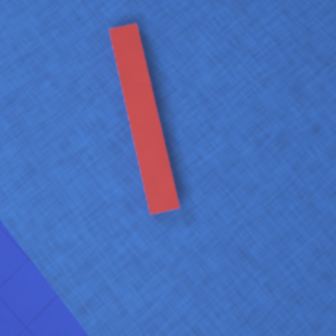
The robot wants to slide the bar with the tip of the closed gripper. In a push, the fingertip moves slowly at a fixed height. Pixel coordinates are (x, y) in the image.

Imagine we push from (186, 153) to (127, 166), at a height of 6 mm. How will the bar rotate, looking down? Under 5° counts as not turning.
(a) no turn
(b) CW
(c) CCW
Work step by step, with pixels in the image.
In the image, it goes mostly left.
The center of mass is at (143, 116).
The push's line passes below the center of mass.
Pushing left, below the center of mass, turns it clockwise.
Answer: b
